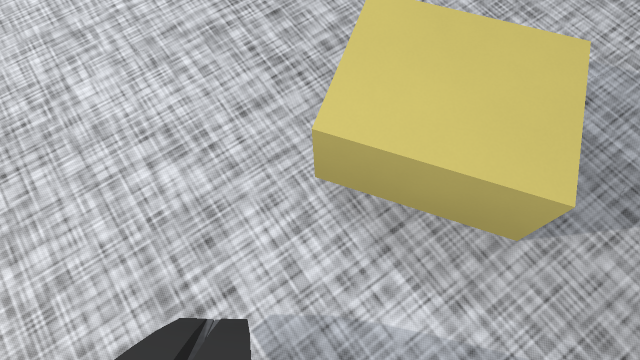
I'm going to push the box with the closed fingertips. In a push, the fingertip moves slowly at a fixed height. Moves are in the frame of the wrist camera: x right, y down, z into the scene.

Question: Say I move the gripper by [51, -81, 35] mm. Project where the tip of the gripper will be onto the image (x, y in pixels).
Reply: [379, 68]

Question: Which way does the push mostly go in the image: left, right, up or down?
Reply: up

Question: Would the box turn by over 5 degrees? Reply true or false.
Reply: true

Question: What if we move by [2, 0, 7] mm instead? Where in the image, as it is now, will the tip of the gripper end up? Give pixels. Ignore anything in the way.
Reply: [227, 315]

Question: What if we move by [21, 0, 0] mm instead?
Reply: [292, 324]

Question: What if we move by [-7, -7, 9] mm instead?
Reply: [200, 289]
